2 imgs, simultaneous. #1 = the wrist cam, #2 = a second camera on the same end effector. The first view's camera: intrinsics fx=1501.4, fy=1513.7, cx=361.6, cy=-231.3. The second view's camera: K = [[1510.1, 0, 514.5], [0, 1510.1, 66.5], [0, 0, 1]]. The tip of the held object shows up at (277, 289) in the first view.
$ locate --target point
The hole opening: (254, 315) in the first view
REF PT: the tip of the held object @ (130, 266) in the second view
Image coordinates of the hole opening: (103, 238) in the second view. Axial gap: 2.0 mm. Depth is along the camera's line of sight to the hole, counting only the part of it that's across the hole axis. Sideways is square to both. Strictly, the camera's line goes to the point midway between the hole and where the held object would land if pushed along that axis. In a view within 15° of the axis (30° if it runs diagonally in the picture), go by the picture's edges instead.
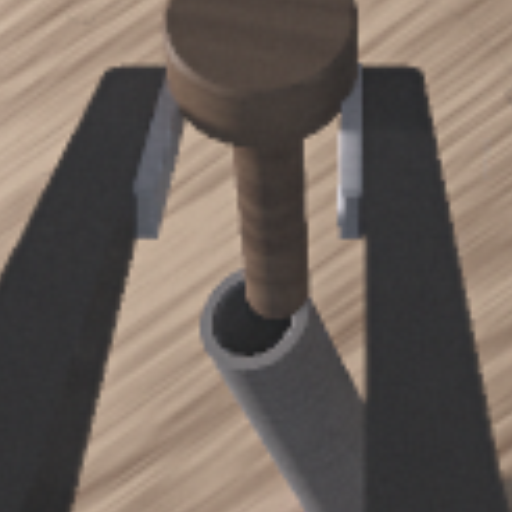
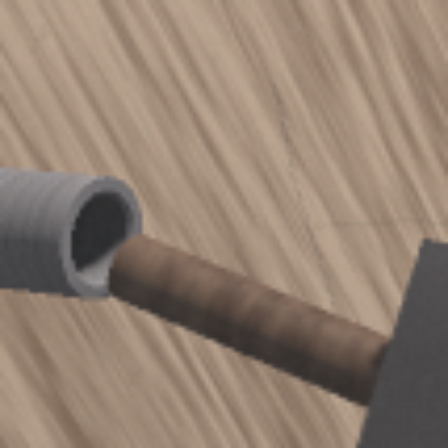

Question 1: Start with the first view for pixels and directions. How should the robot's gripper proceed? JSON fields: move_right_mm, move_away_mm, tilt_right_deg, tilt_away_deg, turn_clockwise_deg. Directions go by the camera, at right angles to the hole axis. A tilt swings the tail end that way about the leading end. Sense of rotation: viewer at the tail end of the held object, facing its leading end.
{"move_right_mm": -3.7, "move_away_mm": 0.2, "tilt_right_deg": -12, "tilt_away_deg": 8, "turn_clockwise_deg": 0}
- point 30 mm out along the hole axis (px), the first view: (165, 158)
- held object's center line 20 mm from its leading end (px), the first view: (270, 184)
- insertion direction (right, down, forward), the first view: [0.25, 0.74, 0.62]
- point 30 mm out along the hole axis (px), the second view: (351, 264)
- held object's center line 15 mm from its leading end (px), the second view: (246, 316)
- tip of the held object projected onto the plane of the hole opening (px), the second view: (115, 264)
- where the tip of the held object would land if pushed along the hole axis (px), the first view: (282, 298)

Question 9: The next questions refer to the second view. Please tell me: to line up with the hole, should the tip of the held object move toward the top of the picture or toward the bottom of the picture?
up

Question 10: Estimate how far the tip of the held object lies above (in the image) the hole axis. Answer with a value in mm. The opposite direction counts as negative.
-2.6
